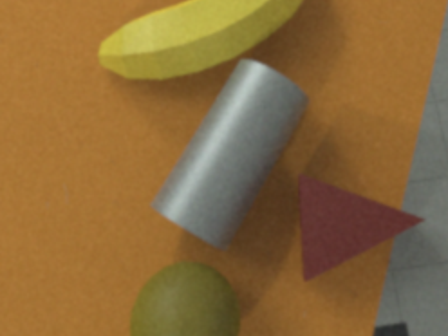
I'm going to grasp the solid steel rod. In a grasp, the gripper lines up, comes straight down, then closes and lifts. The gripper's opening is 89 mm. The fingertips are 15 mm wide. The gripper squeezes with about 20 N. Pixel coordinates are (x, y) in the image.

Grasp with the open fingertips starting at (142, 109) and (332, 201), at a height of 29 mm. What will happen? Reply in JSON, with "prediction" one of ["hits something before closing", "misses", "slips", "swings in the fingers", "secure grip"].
{"prediction": "slips"}
